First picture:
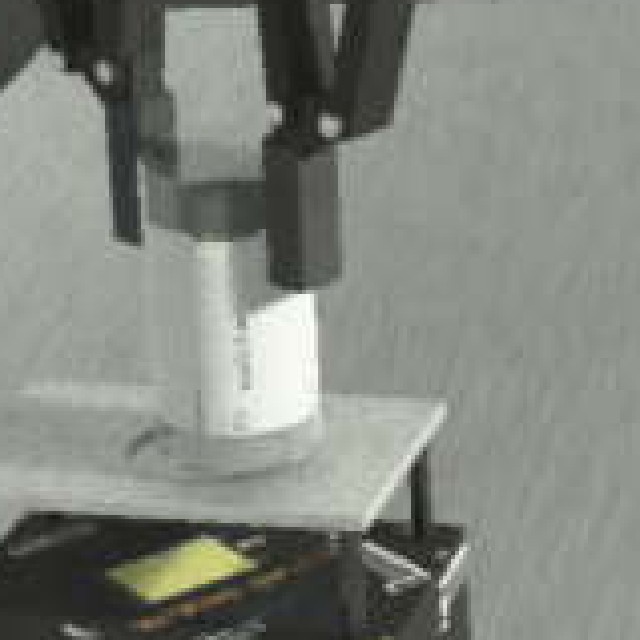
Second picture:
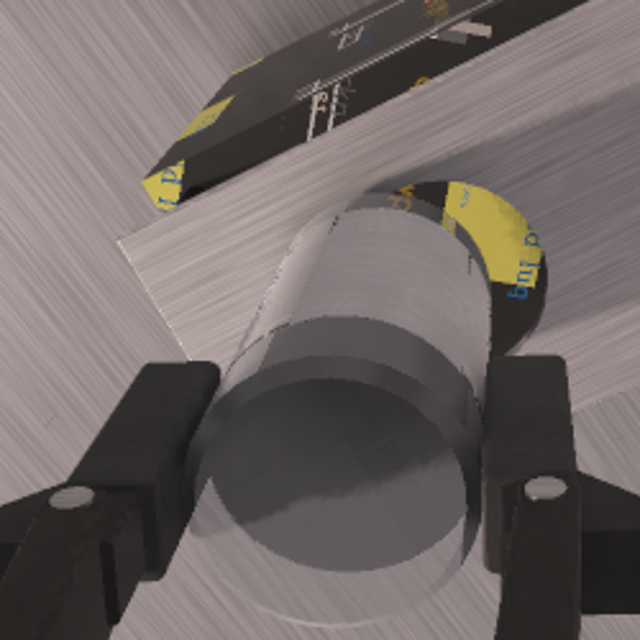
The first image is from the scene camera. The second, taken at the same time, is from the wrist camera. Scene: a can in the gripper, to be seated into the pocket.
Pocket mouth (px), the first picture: [209, 446]
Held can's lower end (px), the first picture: [238, 444]
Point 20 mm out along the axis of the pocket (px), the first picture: [202, 363]
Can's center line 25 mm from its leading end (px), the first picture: [232, 341]
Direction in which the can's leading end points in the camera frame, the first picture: [0.07, 0.93, 0.36]
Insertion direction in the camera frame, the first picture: [0.09, 0.94, 0.33]
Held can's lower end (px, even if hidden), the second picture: [386, 290]
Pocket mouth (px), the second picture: [441, 283]
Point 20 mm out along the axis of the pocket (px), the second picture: [440, 328]
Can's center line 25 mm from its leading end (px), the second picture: [371, 348]
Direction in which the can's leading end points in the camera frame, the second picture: [-0.02, -0.22, 0.97]
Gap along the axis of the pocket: 2 mm
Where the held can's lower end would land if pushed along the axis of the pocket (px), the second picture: [386, 285]
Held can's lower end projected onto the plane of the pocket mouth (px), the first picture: [239, 455]
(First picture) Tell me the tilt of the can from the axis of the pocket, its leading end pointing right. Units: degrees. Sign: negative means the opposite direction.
-1
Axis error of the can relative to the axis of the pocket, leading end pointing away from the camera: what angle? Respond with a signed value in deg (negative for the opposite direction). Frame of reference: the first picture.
2
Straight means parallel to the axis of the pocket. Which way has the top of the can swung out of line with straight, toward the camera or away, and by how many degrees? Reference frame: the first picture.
Toward the camera, 2°
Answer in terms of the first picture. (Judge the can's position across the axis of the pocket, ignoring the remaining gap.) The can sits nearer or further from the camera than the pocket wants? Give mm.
Nearer, 7 mm.
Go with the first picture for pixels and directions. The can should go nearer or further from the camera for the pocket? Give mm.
Further, 7 mm.
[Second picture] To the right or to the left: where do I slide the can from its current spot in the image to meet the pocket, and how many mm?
To the right, 9 mm
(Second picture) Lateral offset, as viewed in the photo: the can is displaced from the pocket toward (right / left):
Left
